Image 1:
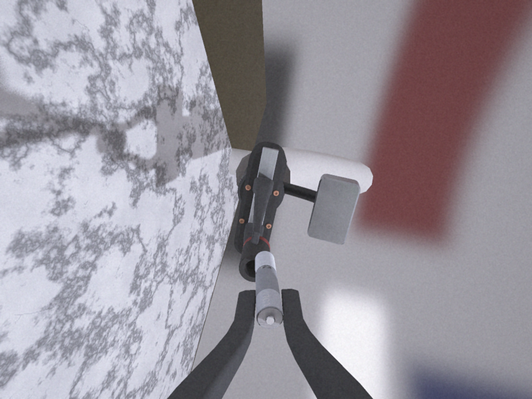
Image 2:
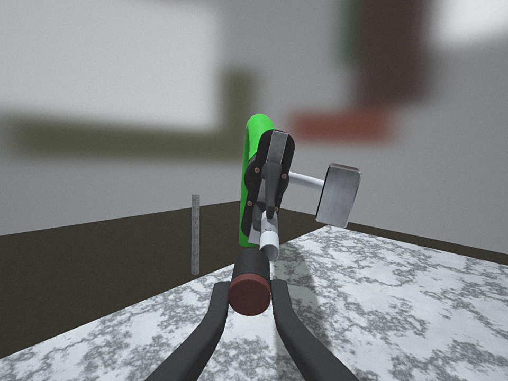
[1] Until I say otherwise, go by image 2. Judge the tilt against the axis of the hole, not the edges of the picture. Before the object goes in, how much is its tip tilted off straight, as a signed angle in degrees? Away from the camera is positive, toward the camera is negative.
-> +3.8°
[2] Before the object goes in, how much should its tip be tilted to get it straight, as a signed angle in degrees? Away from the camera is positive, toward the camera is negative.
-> -3.8°
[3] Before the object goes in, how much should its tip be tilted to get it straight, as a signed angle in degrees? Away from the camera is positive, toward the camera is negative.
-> -3.8°
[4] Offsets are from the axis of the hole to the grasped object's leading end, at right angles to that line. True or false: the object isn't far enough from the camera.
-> True
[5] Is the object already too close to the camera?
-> Yes
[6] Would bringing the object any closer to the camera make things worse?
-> Yes
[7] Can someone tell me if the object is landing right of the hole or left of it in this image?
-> It's landing right of it.
